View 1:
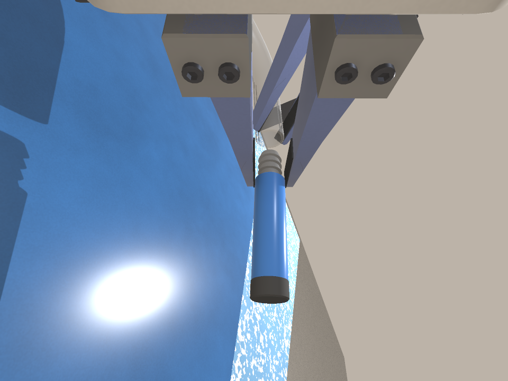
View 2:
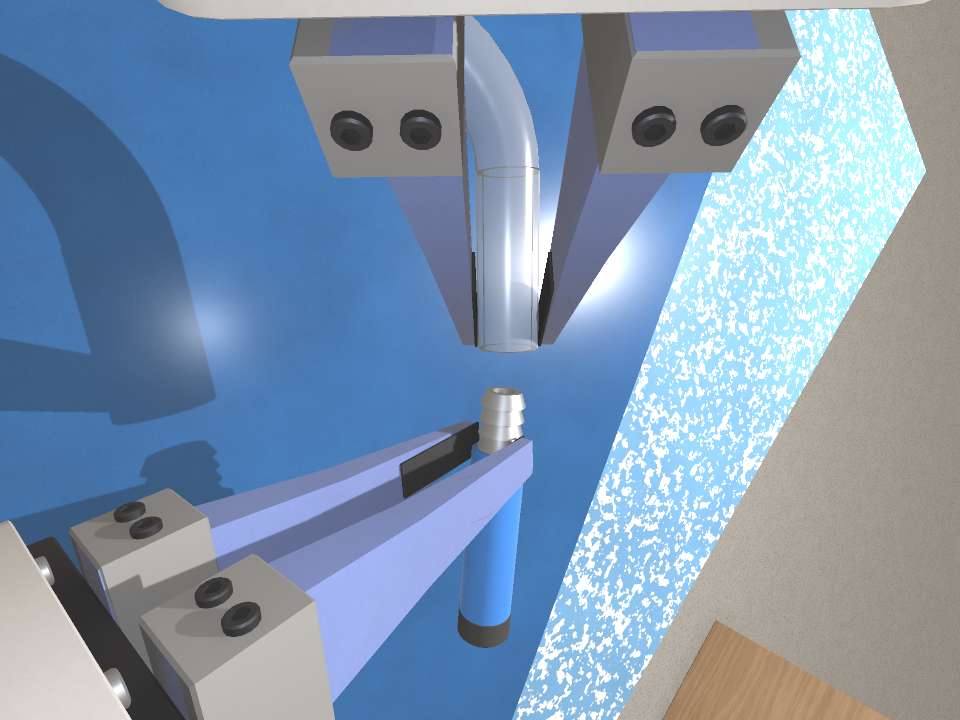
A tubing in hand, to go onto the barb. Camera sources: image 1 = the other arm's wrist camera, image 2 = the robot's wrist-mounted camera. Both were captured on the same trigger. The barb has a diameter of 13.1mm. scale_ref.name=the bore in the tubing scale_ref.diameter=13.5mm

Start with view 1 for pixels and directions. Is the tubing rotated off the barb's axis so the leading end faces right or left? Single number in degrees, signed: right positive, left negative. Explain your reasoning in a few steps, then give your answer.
Leading end at (269, 139)
10 mm back along its center line: (268, 126)
If it were straight, that would be at (269, 127)
The difference has a component of 1.0 px left
At about 1.64 px/mm, that's 1.0 / 1.64 = 0.6 mm
Its rear end leans asin(0.6 / 10) = 3° that way, so its leading end points right
Answer: 3

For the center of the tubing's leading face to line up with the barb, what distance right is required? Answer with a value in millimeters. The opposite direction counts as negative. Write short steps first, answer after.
Leading end at (269, 139), barb at (269, 155)
Gap along the axis ≈ 12.5 mm
Pushed straight on, it lands at (269, 155)
Its miss has a component of 0.0 px right
Scale that way ≈ 1.77 px/mm
Offset = 0.0 / 1.77 = 0.0 mm
Answer: 0.0

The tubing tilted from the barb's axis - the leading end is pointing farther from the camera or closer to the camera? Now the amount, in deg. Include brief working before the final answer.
Leading end at (269, 139)
10 mm back along its center line: (268, 126)
If it were straight, that would be at (269, 127)
The difference has a component of 0.7 px closer to the camera
At about 1.22 px/mm, that's 0.7 / 1.22 = 0.6 mm
Its rear end leans asin(0.6 / 10) = 3° that way, so its leading end points farther from the camera
Answer: 3 degrees farther

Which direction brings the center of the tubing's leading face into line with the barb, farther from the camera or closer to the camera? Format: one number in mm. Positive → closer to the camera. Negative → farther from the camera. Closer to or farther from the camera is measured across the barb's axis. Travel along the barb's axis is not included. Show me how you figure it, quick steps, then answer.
View 1: leading end at (269, 139), barb at (269, 155)
View 2: leading end at (507, 347), barb at (504, 390)
Let g be the gap along the axis, d the offset away from view 1's camera, and s the offset to the right in view 1
s ≈ 0.0 mm
In view 1 it looks 9.6 mm out along the axis: 0.76 g - 0.65 d = 9.6
In view 2 it looks 12.1 mm out along the axis: 0.97 g + 0.19 d - 0.14 s = 12.1
Solving: g = 12.5 mm, d = -0.1 mm
Answer: -0.1
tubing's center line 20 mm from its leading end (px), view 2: (507, 275)
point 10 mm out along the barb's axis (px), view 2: (507, 356)
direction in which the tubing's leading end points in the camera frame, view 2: [0.01, 0.98, 0.19]
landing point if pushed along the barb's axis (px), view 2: (504, 391)

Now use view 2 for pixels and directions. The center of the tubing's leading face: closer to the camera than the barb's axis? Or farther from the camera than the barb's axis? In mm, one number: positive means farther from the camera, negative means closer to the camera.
-0.1
